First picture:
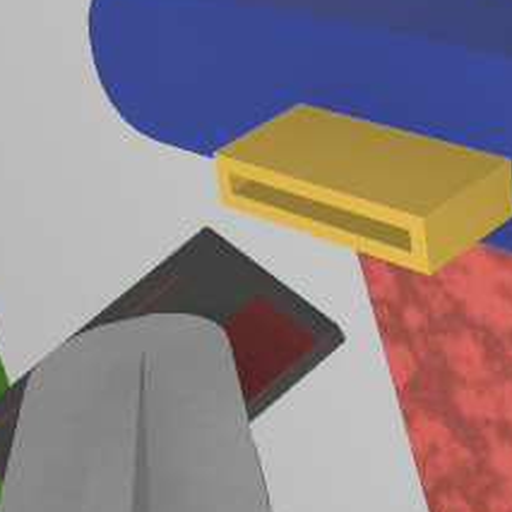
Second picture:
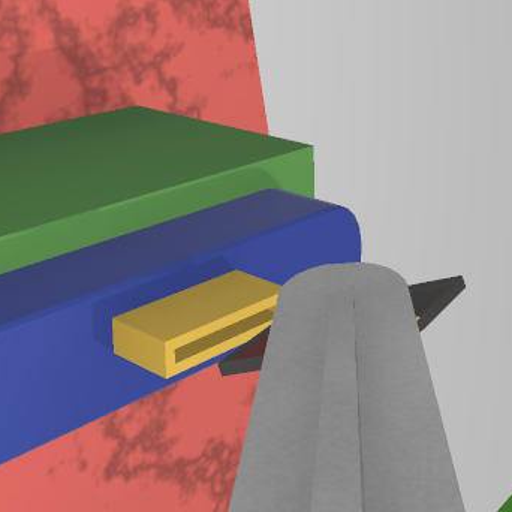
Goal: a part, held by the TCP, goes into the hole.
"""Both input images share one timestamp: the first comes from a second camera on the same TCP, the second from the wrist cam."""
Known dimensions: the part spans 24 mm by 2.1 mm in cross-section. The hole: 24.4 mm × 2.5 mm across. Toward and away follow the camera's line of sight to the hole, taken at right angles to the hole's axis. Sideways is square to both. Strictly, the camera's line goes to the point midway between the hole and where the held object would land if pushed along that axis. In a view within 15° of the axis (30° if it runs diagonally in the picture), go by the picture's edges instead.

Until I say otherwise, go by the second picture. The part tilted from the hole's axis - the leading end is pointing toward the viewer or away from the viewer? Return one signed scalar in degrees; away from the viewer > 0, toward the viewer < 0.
-1
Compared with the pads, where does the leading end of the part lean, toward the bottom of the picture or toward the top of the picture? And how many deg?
Down, 18°
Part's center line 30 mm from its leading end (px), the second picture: [424, 310]
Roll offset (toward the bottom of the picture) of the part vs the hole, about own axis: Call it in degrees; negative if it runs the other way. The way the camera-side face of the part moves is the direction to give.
1
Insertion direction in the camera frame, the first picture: [0.73, -0.35, 0.58]
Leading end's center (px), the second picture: [259, 339]
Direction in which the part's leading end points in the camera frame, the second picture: [-0.84, 0.27, 0.47]
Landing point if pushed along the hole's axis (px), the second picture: [220, 323]
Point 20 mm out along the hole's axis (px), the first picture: [173, 300]
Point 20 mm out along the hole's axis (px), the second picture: [318, 368]
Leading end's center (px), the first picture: [273, 278]
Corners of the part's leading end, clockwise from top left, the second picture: [216, 363], [293, 307], [297, 319], [220, 376]
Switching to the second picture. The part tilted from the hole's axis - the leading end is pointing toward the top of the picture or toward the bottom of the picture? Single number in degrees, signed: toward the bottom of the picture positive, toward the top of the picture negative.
25
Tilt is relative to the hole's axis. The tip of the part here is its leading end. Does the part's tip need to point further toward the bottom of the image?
No
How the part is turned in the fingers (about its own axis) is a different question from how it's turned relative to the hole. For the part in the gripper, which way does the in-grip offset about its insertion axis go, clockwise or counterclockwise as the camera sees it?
clockwise
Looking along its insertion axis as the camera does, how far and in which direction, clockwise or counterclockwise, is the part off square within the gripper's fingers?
It's 8° clockwise off square in the fingers.
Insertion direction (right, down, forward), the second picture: [-0.74, -0.11, 0.66]
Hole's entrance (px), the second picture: [231, 331]
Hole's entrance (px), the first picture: [315, 210]
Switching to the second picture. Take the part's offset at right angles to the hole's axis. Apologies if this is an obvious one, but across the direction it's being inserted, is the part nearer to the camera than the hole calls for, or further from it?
nearer
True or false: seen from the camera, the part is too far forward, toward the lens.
True
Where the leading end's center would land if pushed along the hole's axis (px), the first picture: [336, 236]
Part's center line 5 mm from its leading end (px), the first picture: [233, 311]
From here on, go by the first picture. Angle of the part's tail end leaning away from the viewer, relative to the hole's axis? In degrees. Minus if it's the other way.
24
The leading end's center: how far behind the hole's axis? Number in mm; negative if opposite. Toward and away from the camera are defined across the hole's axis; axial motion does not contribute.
-0.6
